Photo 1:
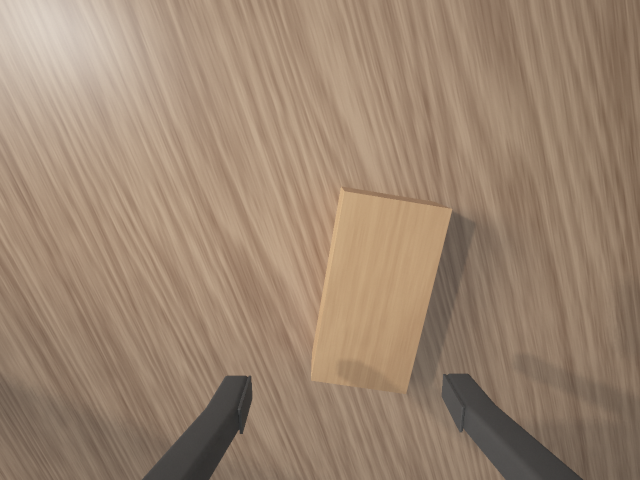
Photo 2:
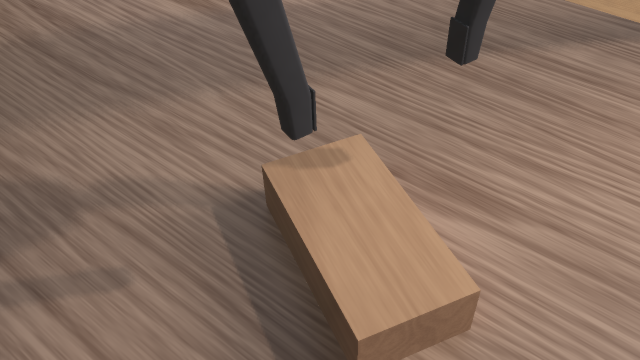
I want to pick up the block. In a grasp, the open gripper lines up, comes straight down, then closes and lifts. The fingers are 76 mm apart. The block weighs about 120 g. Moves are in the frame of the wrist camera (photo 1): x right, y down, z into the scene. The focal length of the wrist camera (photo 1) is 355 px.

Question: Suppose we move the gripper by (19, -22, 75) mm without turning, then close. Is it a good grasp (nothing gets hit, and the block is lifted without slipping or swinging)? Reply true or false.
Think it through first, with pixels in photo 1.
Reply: Open fingertips: (307, 300) and (431, 298)
Their height above the table: 10 mm
Way in: clear.
The fingers overlap it by 20 mm from their tips.
Width at the pads: 58 mm
Once gripped, the pads press on it about 10° from head-on.
Weight: about 120 g
Center of mass: (373, 289), 8 mm horizontally from the middle of where it's gripped
The pads can hold that.
Answer: true
